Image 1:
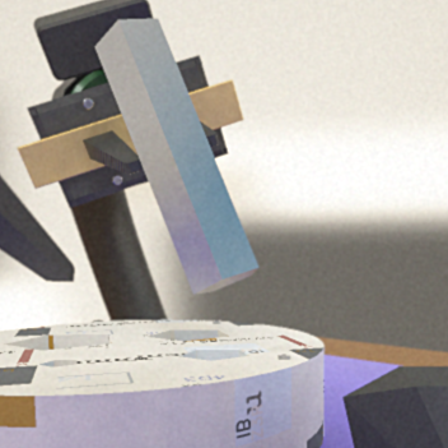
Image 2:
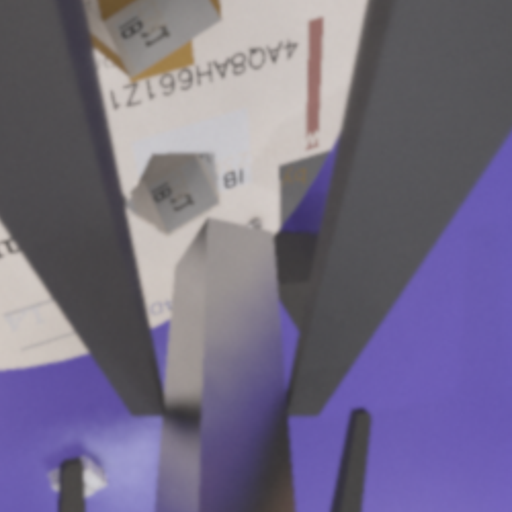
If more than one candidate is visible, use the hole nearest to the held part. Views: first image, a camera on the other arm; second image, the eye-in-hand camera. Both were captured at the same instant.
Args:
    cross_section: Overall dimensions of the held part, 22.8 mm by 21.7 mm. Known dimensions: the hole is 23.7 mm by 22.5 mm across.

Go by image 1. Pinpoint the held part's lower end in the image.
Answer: [227, 281]

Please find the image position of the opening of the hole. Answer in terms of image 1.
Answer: [214, 353]

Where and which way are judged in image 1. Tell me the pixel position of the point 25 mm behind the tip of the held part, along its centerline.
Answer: [199, 211]

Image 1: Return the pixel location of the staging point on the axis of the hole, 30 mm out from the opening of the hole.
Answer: [213, 262]

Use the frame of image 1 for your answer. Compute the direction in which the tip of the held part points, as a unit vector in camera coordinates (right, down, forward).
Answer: [0.37, 0.93, -0.04]

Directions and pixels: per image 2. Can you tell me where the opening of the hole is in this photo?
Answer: [176, 192]

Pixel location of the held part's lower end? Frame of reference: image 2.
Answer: [229, 263]

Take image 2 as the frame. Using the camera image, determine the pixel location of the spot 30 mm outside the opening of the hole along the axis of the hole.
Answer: [219, 283]

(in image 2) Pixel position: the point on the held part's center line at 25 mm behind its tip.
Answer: [229, 333]

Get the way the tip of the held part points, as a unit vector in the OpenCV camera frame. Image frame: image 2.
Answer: [0.00, -0.73, 0.69]

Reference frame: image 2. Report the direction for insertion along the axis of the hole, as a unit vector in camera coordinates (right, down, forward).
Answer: [-0.33, -0.81, 0.49]

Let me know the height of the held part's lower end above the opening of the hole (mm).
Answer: 23.7 mm

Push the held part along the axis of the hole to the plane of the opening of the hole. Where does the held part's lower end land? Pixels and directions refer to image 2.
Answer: [195, 193]

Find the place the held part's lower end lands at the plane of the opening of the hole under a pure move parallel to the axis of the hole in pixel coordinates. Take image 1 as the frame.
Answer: [228, 353]

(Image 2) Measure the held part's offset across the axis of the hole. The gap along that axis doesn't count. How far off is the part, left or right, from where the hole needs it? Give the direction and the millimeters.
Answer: 3.7 mm right

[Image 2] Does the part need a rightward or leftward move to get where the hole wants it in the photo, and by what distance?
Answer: Leftward, 3.7 mm

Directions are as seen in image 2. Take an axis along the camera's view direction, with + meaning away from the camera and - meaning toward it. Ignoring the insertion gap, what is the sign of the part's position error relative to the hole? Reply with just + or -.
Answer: +

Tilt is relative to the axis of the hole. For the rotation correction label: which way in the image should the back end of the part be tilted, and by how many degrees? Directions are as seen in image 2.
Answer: Right, 14°

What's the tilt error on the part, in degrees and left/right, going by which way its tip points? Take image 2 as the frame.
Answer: 14° right

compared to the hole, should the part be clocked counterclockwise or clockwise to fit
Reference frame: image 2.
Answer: counterclockwise

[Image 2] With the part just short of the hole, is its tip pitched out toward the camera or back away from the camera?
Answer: Back away from the camera

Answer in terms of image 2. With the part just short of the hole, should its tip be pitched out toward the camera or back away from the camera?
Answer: Out toward the camera

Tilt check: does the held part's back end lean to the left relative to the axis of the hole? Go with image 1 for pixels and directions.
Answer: yes

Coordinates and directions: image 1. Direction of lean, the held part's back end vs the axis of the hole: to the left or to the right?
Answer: left
